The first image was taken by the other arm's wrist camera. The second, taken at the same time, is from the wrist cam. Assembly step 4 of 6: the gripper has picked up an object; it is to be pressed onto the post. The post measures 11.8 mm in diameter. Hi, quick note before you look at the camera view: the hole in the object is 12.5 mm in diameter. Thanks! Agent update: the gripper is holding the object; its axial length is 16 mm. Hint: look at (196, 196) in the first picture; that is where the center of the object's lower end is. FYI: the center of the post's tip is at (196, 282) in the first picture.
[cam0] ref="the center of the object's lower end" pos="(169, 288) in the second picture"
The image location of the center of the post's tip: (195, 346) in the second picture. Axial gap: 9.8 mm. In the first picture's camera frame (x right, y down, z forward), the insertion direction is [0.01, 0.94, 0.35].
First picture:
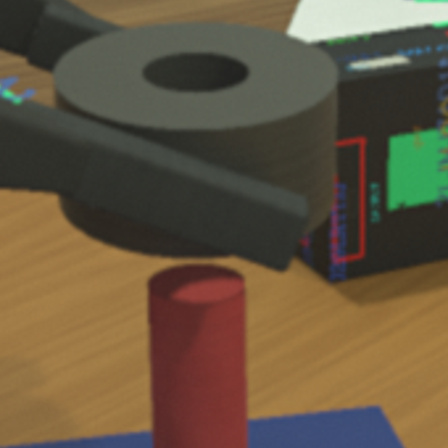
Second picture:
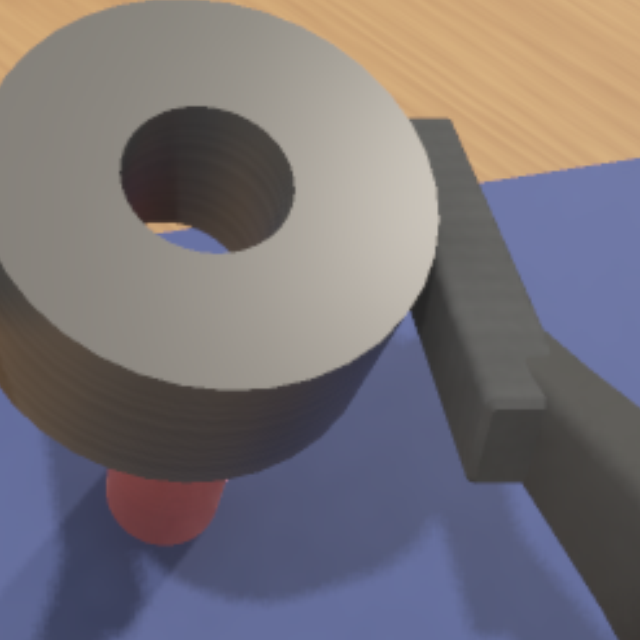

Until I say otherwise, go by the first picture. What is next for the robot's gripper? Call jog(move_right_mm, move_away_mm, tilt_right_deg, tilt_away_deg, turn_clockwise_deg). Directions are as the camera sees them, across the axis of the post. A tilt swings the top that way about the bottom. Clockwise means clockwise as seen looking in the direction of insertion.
jog(-0.3, -3.1, -1, 4, 0)
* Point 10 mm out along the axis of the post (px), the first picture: (194, 204)
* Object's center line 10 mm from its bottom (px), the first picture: (196, 119)
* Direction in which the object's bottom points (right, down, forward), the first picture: [-0.01, 0.91, 0.42]
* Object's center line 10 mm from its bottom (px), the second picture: (192, 222)
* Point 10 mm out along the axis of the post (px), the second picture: (209, 291)
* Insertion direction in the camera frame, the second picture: [0.00, 0.53, 0.85]
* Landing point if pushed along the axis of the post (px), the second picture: (159, 343)
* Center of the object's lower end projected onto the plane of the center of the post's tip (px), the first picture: (198, 272)
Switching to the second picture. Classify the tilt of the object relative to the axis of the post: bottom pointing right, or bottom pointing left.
Left
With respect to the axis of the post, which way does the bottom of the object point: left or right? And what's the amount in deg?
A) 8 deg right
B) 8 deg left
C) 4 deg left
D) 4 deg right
C
